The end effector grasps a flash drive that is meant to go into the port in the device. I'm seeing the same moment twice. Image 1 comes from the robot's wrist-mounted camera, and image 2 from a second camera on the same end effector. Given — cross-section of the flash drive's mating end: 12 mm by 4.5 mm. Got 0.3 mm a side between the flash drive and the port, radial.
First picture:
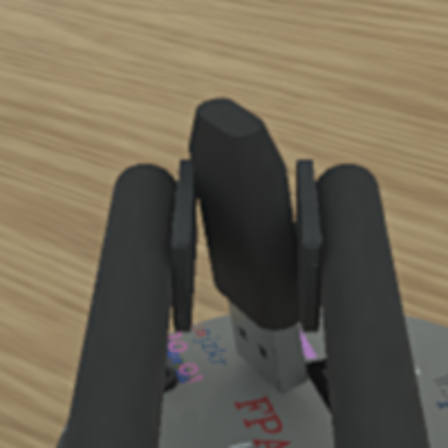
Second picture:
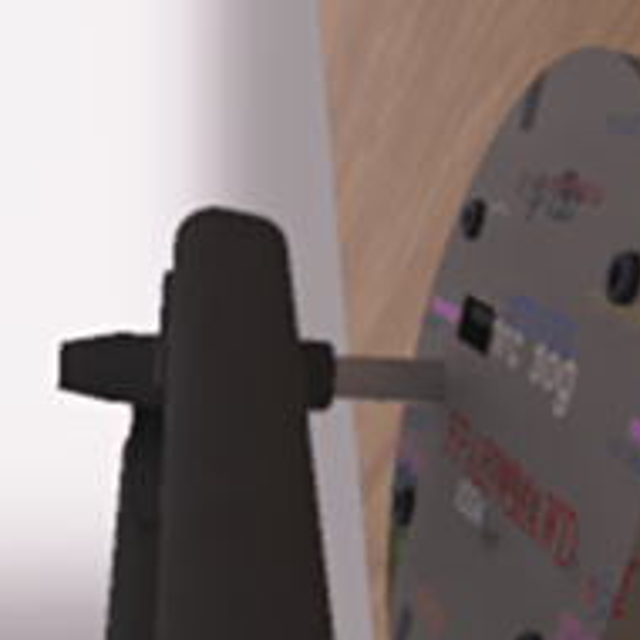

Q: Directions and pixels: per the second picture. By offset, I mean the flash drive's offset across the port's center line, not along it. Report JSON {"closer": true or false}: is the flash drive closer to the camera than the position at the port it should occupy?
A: {"closer": false}
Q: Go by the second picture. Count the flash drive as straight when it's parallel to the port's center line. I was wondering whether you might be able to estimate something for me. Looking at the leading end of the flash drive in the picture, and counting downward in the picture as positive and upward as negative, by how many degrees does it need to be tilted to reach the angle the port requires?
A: +9°
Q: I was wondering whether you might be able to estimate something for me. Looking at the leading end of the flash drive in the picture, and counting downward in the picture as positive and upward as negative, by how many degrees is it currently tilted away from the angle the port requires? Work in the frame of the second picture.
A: -9°
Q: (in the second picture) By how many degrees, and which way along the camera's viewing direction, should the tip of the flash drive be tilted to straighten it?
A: 2° away from the camera
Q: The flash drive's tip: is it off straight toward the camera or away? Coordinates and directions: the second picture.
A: Toward, by 2°.
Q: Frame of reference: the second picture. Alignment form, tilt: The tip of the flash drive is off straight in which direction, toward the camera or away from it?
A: The tip is off straight by 2° toward the camera.
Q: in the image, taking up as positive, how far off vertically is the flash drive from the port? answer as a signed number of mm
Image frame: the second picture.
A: -7.1 mm
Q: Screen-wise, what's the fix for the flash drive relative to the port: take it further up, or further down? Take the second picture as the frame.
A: Take it further up on the screen.
